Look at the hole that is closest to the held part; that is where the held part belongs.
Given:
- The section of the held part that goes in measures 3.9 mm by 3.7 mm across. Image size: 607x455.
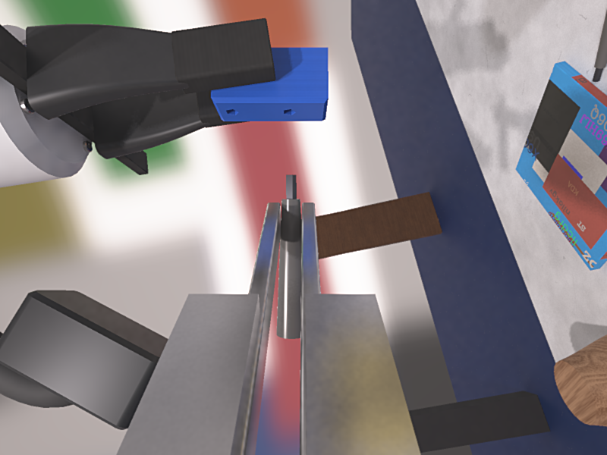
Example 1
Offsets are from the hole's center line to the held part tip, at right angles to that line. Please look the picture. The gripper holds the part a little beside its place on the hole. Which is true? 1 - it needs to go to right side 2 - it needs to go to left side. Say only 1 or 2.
2

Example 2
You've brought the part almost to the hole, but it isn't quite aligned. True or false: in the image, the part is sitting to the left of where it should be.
False

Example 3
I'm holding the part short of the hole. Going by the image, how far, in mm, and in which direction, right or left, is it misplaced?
0.8 mm, right

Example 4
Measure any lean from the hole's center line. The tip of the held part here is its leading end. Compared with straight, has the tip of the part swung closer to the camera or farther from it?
closer

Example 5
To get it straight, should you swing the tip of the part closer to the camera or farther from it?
farther

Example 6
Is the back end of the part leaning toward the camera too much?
No

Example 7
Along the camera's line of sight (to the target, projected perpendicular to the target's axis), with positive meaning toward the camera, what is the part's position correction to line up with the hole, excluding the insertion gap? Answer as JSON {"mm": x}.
{"mm": -3.6}

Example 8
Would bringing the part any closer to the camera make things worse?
Yes
